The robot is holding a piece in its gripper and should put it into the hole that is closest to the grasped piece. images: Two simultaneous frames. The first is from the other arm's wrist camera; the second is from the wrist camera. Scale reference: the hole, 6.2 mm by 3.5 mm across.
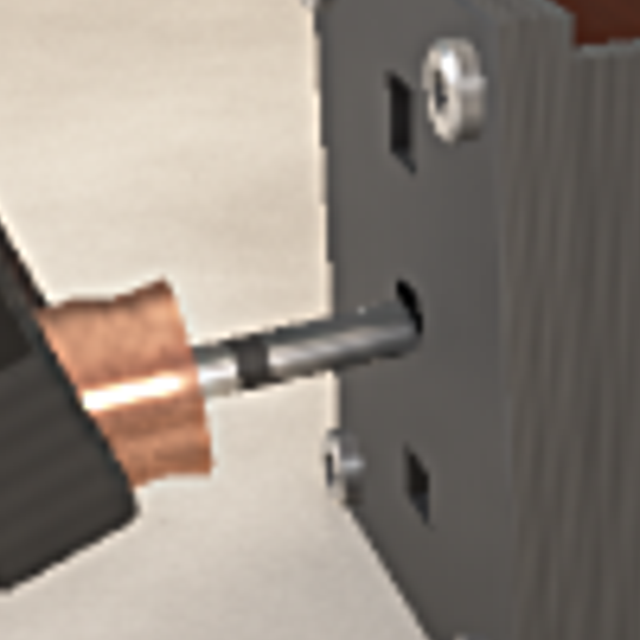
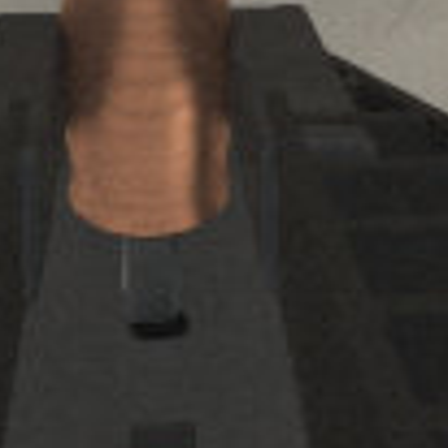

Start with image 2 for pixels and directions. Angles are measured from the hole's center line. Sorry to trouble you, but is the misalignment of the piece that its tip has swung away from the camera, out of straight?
No
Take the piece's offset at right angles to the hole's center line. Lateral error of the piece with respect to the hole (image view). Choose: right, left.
Left
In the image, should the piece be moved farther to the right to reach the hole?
Yes
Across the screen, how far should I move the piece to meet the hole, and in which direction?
0.7 mm to the right
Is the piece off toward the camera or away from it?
away
